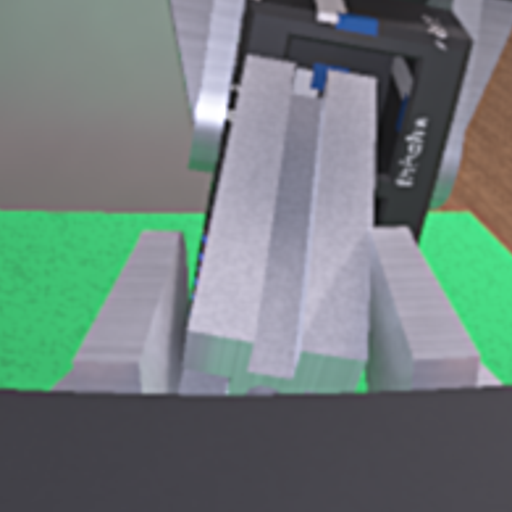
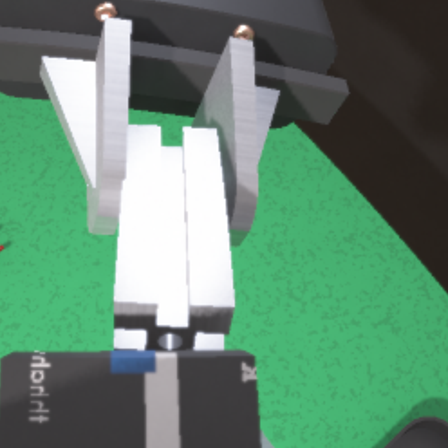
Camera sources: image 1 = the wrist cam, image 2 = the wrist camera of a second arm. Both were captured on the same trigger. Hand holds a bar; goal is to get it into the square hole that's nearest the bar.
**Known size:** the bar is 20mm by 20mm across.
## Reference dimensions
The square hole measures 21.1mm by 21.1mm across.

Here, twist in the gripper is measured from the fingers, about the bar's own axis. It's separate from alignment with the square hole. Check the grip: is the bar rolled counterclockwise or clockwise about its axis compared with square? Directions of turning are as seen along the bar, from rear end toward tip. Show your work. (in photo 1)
Across its tip, its midline runs from (239,106) to (362,128)
Square in the fingers, that would run from (238,114) to (363,120)
So it's rolled about 9° clockwise
Answer: Clockwise

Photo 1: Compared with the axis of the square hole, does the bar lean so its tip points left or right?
Right

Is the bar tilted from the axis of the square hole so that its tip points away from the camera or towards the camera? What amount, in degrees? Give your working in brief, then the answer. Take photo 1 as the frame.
If it were straight, the bar would be seen about 22° from end-on
It's seen about 38° from end-on
Its rear end leans 38 - 22 = 16° away from the camera, so its tip points towards the camera
Answer: 16° towards

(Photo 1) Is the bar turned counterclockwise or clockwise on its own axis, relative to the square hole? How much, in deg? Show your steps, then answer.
Across its tip, its midline runs from (239,106) to (362,128)
Matched to the square hole, that would run from (239,105) to (362,129)
So it's rolled about 1° counterclockwise
Answer: 1° counterclockwise

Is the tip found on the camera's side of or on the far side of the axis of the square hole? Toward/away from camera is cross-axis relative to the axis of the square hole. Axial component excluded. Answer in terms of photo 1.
Camera's side

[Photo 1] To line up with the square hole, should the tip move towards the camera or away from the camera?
Away
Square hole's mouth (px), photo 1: (342,110)
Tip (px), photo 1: (301,117)
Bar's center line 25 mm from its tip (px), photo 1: (286,229)
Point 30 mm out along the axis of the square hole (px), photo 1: (358,190)
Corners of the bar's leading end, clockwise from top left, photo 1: (247,55), (376,78), (349,174), (231,153)
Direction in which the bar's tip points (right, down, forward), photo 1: [0.13, -0.56, 0.82]
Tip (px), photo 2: (170,341)
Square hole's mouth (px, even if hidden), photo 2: (129,377)
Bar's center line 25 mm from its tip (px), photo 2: (170,244)
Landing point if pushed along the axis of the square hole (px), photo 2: (171,377)
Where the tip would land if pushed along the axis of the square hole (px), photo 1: (299,103)

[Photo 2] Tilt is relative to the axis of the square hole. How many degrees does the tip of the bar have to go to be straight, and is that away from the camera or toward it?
18°, away from the camera
